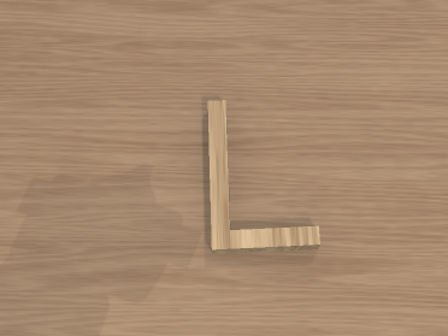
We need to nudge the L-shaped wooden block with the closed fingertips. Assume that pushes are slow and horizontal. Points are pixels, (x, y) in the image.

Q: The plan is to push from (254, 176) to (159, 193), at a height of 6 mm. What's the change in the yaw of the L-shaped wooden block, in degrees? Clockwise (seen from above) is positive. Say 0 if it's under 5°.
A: -29
